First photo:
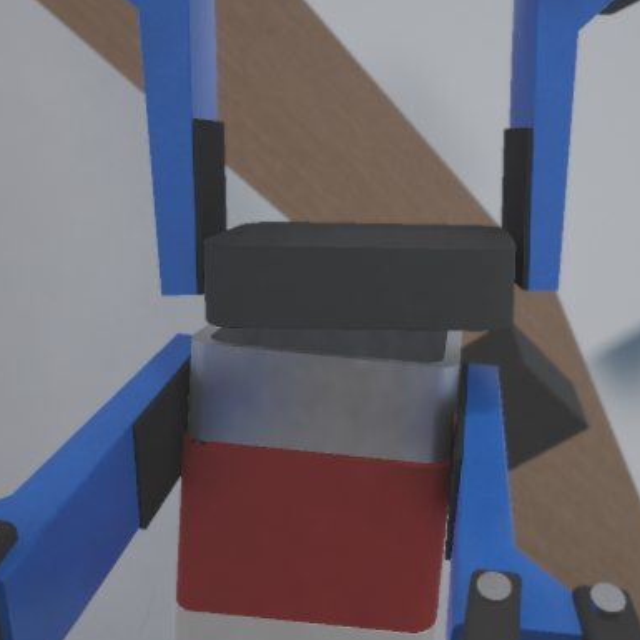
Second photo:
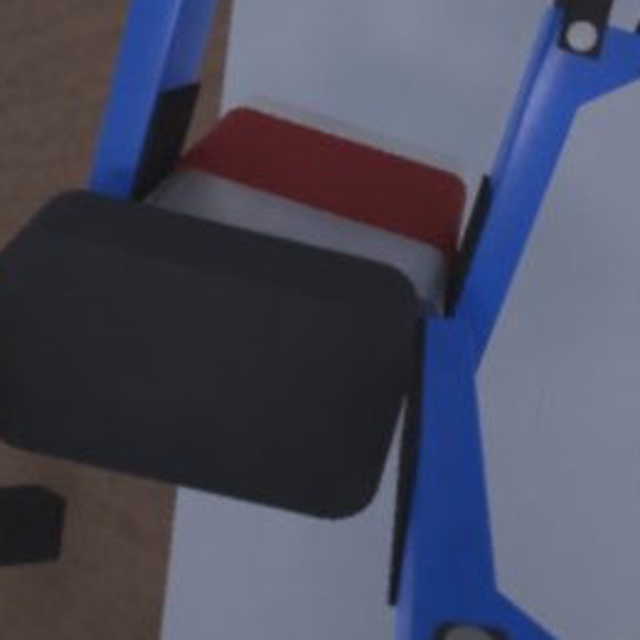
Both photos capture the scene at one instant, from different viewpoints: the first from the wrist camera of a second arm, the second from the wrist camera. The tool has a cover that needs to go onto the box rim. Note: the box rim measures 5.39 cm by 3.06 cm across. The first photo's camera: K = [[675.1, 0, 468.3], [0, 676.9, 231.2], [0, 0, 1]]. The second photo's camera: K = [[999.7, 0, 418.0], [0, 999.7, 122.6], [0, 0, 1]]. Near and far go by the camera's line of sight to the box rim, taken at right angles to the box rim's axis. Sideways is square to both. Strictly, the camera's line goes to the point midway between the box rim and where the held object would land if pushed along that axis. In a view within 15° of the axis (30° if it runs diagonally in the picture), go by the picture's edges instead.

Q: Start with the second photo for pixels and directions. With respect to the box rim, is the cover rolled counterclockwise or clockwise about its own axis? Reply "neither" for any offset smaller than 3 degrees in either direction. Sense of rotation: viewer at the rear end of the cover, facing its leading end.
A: neither
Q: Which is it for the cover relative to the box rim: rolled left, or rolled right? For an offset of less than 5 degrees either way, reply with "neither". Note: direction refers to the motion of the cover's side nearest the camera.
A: neither
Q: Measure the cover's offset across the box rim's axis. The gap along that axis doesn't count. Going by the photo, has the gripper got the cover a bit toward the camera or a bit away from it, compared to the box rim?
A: A bit toward the camera, 1.9 mm.
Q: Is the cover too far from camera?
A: No
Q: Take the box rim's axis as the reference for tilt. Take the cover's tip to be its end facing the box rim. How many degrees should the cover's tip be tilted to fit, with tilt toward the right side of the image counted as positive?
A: 5°
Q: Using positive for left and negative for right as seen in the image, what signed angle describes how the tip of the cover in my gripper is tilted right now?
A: 5°
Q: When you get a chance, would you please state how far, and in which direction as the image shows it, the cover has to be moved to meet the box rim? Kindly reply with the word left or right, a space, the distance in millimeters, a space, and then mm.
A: right 7.2 mm
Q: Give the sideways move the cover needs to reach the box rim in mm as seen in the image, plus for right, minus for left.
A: +7.2 mm
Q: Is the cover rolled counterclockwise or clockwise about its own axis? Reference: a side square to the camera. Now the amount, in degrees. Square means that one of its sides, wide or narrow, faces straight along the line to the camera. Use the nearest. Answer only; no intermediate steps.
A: 10 degrees counterclockwise
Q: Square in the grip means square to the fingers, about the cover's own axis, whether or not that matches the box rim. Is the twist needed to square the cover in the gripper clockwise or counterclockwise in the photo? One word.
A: counterclockwise
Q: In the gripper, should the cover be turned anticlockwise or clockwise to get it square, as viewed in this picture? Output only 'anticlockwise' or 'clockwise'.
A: anticlockwise
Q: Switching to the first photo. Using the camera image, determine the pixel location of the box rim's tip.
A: [337, 332]
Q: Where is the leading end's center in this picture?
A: [368, 306]
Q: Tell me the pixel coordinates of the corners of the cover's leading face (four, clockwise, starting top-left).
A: [193, 328], [251, 286], [502, 289], [517, 332]
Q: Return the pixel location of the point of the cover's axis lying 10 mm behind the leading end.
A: [368, 259]
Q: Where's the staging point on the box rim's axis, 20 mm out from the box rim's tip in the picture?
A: [344, 242]
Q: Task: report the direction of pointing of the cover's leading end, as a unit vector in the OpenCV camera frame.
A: [-0.02, 0.99, 0.13]
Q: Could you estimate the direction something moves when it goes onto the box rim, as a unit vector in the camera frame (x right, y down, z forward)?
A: [-0.10, 0.98, 0.14]
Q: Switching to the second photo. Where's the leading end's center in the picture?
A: [217, 327]
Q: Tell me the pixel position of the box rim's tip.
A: [264, 334]
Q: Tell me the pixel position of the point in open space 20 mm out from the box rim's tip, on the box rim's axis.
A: [229, 402]
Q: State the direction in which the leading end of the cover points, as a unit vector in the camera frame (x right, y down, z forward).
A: [0.03, -0.32, 0.95]
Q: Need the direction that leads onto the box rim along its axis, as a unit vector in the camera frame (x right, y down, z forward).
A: [0.11, -0.29, 0.95]
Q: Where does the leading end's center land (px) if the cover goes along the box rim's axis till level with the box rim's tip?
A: [230, 305]
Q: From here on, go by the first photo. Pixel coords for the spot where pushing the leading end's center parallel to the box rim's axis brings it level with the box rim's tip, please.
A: [365, 340]
